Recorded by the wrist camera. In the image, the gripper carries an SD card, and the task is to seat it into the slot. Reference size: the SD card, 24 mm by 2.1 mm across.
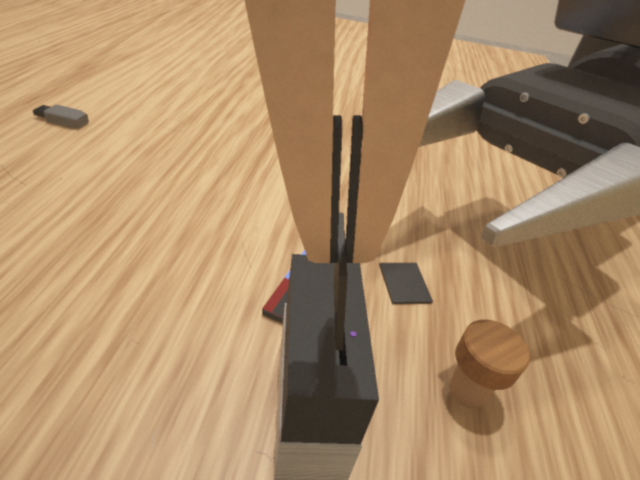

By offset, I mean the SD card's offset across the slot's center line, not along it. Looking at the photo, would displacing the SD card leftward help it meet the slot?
No
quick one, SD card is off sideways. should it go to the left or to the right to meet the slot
to the right
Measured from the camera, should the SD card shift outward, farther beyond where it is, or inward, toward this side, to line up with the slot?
Outward
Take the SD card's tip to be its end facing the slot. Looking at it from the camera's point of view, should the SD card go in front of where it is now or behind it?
behind
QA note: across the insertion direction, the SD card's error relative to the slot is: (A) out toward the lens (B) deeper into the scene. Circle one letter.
A
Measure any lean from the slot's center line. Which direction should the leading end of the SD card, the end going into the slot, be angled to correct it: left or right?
left
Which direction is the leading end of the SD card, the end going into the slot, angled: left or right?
right
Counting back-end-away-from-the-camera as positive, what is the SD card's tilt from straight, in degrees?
-4.8 degrees
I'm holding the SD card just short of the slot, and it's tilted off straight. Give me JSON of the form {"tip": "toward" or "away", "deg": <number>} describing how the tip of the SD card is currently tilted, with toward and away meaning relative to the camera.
{"tip": "away", "deg": 4.8}
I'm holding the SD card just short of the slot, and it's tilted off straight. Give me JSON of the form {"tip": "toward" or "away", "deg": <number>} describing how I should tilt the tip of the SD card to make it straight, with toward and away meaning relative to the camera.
{"tip": "toward", "deg": 4.8}
